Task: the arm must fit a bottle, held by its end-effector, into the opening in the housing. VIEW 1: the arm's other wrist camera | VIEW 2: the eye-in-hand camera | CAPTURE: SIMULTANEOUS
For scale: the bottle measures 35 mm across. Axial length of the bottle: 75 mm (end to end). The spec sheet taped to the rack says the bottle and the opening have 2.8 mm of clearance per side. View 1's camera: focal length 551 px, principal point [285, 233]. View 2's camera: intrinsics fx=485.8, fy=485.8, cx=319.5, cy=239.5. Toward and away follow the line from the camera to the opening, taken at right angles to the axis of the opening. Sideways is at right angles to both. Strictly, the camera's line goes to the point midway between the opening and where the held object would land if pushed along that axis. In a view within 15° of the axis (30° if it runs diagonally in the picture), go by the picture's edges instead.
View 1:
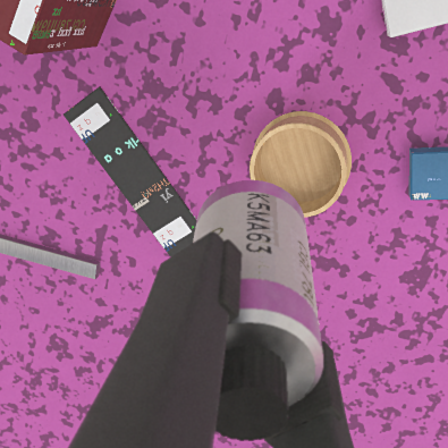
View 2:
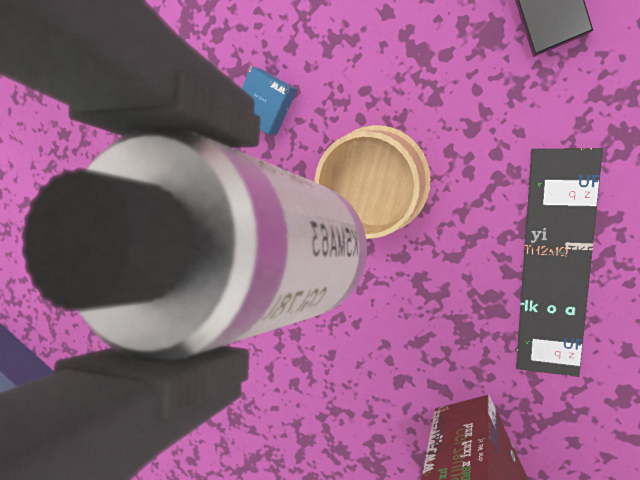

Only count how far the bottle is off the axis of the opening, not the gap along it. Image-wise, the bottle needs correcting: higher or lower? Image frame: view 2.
Higher
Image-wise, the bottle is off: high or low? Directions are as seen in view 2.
Low
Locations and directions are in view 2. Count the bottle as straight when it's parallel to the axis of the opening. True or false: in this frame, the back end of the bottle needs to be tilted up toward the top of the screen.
False
